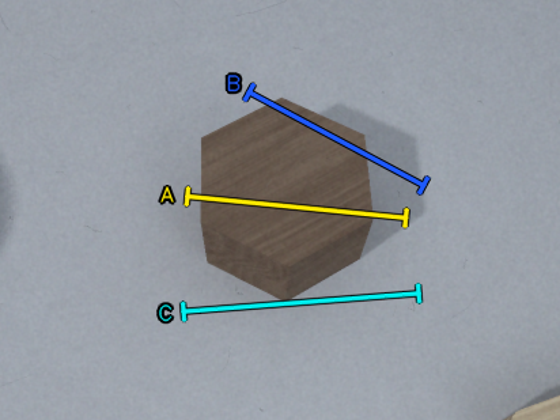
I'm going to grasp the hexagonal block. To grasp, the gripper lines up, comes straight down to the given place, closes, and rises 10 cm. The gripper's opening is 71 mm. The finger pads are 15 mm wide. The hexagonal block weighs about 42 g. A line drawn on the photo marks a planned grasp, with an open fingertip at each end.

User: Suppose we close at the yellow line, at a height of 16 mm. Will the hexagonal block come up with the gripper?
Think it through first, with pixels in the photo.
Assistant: Open fingertips: (187, 196) and (405, 217)
Way in: clear.
The fingers overlap it by 14 mm from their tips.
Width at the pads: 53 mm
Once gripped, the pads press on it about 5° from head-on.
Weight: about 42 g
Center of mass: (283, 200), 3 mm horizontally from the middle of where it's gripped
The pads can hold that.
Answer: Yes.
